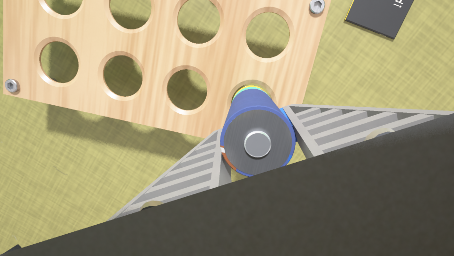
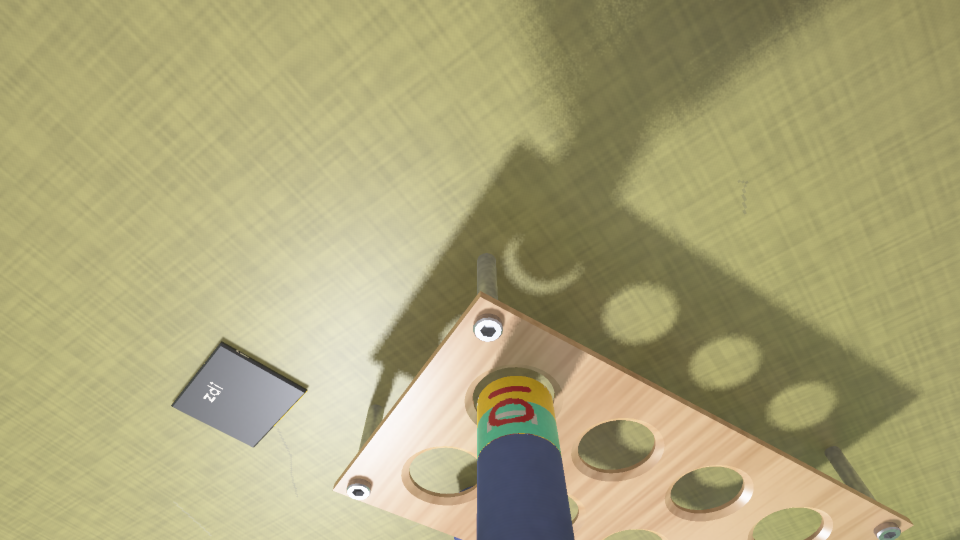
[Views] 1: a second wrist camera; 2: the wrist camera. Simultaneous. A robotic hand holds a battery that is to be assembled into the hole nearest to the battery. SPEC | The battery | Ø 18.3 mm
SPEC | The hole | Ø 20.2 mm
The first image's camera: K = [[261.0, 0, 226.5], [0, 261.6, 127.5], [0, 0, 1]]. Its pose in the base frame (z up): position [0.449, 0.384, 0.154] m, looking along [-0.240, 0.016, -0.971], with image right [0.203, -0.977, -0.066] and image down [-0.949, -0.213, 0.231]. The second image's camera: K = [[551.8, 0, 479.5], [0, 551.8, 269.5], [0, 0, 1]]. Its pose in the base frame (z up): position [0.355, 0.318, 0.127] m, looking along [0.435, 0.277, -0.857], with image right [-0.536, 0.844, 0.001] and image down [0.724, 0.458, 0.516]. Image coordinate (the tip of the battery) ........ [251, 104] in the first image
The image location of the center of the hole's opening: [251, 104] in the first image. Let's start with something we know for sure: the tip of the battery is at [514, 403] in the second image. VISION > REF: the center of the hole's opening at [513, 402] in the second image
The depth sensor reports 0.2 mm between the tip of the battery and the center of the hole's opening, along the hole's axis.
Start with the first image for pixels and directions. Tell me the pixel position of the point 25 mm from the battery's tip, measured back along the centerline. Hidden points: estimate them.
[252, 113]
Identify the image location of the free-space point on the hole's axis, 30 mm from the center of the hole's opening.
[253, 116]
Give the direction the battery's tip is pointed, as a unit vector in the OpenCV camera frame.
[0.07, -0.23, 0.97]
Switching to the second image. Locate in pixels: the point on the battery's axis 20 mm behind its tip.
[520, 471]
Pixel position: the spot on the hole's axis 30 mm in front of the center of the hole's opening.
[522, 512]
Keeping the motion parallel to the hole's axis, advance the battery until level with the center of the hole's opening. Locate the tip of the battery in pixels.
[514, 402]
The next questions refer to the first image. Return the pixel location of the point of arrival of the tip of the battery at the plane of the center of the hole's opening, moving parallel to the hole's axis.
[251, 104]
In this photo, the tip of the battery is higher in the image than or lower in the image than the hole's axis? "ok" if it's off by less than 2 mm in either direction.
ok
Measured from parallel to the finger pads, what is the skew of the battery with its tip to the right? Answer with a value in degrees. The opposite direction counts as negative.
0
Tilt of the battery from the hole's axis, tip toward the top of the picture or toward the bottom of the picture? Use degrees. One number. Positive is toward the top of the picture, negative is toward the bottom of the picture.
0
